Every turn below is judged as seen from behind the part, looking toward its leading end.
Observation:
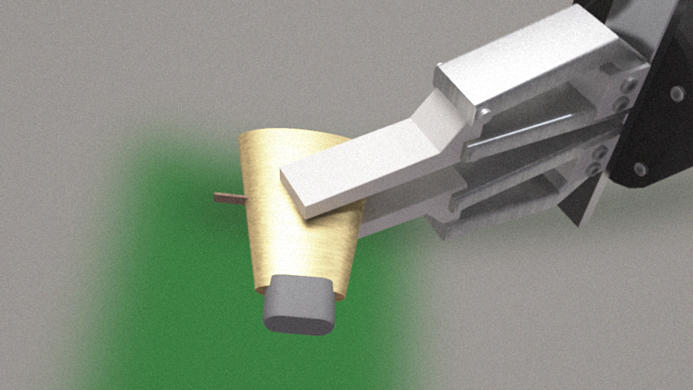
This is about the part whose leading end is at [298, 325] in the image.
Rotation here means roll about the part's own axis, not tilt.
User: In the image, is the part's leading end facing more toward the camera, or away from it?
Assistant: Toward
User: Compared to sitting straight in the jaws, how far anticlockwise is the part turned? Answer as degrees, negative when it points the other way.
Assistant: 6
